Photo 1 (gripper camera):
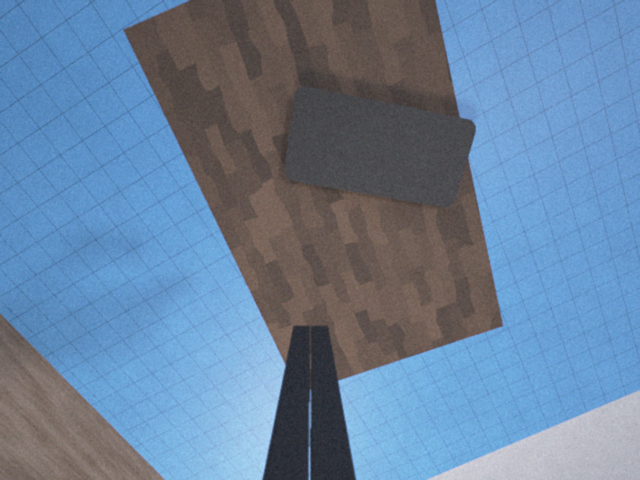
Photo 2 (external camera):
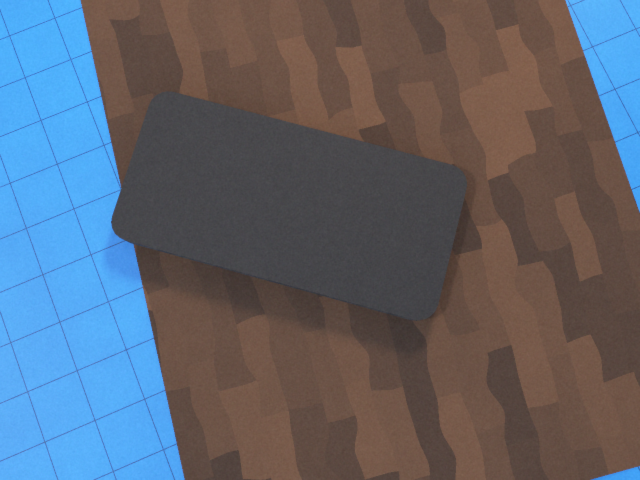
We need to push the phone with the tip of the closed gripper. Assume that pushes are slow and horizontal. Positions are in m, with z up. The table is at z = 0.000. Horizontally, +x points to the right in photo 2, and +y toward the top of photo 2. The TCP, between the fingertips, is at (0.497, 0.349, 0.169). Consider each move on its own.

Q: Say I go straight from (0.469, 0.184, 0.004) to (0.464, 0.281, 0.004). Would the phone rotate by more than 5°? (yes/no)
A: yes

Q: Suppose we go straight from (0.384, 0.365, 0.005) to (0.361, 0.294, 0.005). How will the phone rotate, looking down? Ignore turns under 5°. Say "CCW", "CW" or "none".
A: CCW

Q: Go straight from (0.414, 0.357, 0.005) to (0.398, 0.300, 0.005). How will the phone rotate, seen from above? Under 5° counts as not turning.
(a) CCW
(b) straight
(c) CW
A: a
